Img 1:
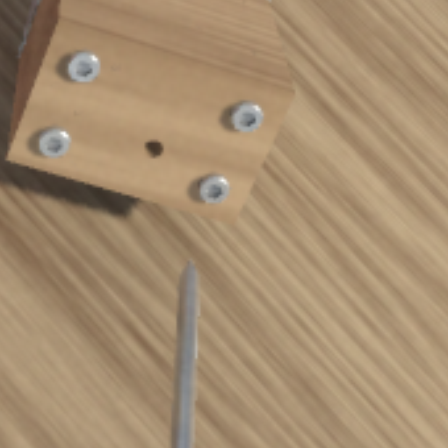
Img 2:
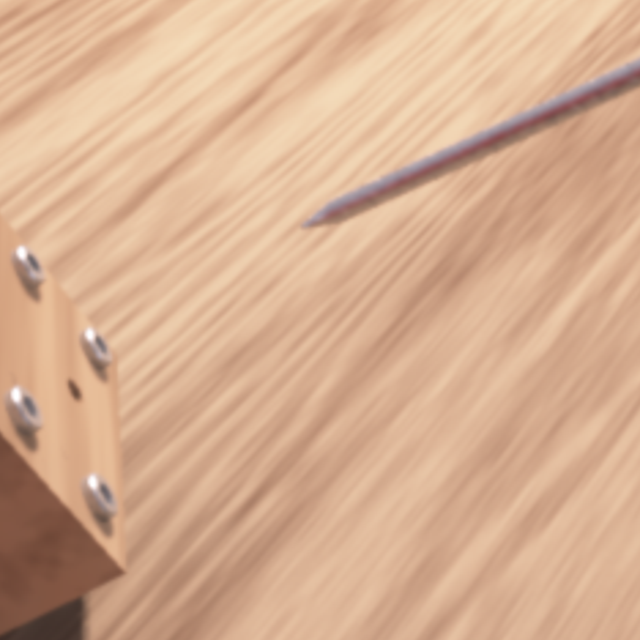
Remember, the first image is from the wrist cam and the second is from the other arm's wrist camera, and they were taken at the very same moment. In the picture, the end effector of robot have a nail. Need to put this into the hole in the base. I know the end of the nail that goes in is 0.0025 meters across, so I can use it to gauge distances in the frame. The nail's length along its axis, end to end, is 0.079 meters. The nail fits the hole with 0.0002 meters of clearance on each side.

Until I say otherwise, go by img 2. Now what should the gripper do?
Tilt the nail's rear end 4.1° toward the top of the picture and 3.0° to the far side, pivoting on its tip. Shift the nail 4 mm toward the bottom of the picture and 1 mm to the near side. Then slide it straight in.
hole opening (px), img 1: (153, 149)
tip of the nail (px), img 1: (190, 259)
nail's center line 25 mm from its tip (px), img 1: (183, 401)
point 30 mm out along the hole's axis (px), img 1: (161, 275)
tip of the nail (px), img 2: (301, 227)
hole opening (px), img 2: (75, 391)
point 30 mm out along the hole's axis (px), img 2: (328, 255)
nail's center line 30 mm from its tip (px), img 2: (592, 94)
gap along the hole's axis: 29 mm
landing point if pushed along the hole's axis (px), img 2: (61, 358)
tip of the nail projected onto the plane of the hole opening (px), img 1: (177, 140)
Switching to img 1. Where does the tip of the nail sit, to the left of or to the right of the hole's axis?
right
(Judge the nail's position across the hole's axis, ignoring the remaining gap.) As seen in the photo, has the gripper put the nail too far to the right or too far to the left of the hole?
It has put it too far to the right.
